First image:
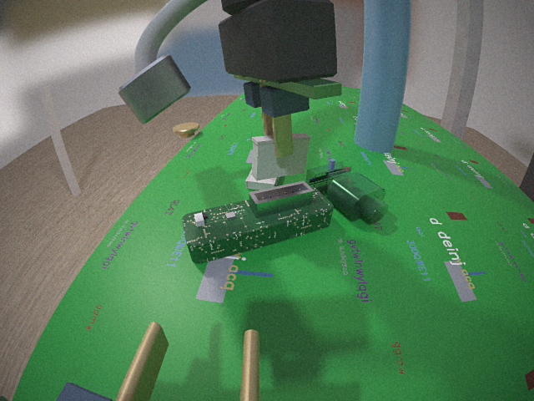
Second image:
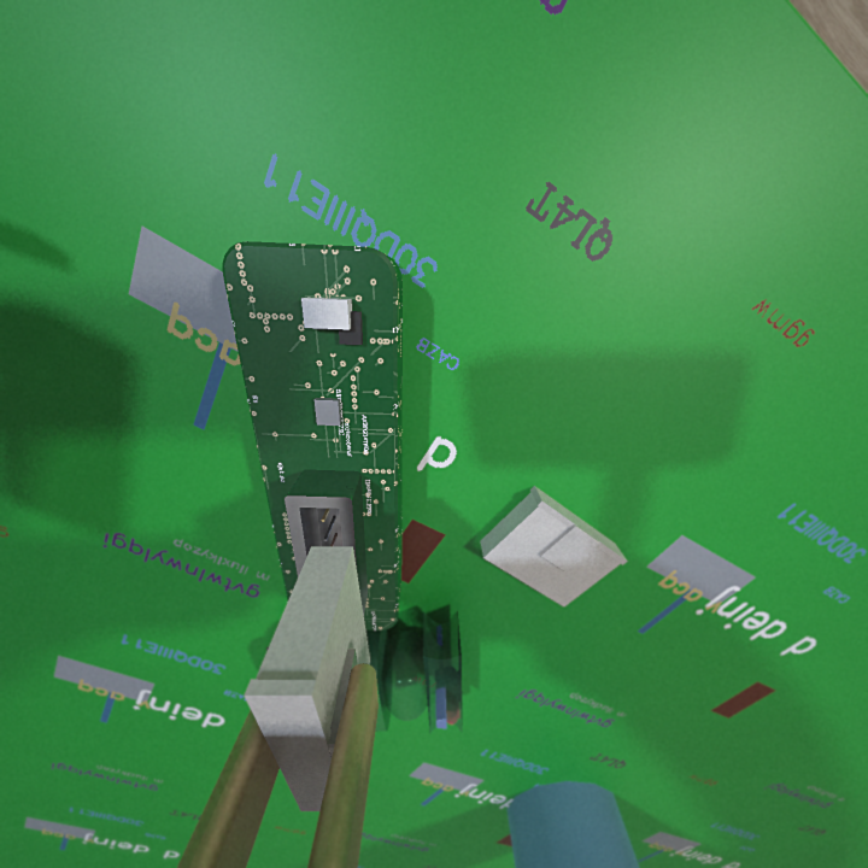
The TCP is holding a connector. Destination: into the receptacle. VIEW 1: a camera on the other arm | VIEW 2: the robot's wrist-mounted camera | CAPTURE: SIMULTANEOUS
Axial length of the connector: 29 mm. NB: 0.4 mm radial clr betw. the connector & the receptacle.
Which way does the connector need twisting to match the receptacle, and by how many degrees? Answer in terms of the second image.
Clockwise, 3°
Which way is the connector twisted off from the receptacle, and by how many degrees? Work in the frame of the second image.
Counterclockwise, 3°
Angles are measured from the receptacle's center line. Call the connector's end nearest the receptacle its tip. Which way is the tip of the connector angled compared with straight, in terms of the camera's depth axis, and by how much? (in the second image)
Toward the camera, 3°
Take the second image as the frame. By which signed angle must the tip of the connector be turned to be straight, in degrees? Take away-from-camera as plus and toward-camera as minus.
+3°
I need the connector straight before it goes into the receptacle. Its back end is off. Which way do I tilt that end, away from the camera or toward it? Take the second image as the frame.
Toward the camera.
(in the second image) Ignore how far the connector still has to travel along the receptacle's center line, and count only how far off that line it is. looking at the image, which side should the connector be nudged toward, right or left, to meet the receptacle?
left
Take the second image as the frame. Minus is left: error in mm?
6.6 mm
